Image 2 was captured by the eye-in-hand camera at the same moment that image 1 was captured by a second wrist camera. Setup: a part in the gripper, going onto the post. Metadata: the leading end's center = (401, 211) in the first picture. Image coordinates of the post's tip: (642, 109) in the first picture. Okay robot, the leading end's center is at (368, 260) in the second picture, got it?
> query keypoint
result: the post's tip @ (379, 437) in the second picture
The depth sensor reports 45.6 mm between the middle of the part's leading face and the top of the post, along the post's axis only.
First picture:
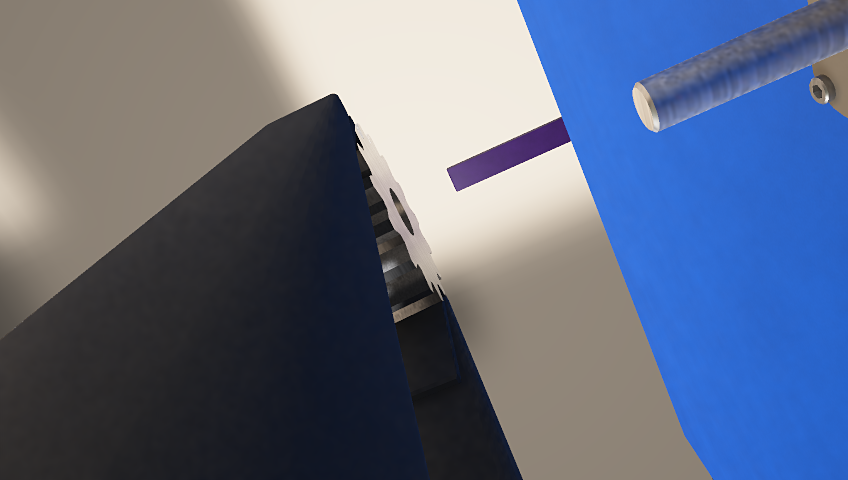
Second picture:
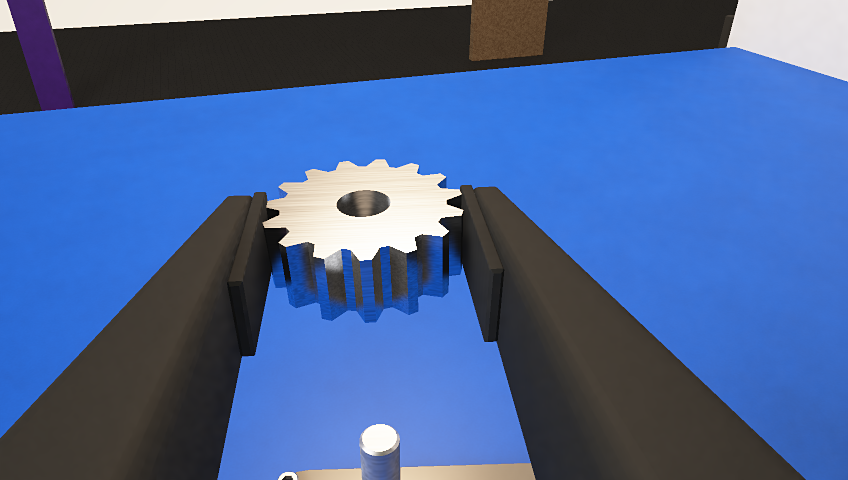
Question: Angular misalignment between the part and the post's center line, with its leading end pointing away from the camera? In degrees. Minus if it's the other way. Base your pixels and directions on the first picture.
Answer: 1.1

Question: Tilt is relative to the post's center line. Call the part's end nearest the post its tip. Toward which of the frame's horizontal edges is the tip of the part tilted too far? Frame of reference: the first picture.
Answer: Toward the top edge

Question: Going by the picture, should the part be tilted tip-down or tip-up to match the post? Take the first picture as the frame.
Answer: tip-down

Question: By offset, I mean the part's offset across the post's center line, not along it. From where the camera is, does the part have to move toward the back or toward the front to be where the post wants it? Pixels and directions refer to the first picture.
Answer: front

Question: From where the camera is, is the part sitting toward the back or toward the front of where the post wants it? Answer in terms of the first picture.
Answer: back
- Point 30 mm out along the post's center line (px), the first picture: (480, 181)
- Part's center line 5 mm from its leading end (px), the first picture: (378, 223)
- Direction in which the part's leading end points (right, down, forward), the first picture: [0.89, -0.44, -0.11]
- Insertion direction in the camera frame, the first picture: [0.91, -0.40, -0.13]
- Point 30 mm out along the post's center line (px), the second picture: (375, 334)
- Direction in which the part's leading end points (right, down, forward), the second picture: [0.02, 0.84, 0.55]
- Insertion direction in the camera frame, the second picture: [-0.01, 0.86, 0.51]
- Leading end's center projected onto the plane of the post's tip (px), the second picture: (375, 426)
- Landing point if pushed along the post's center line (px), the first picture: (636, 107)
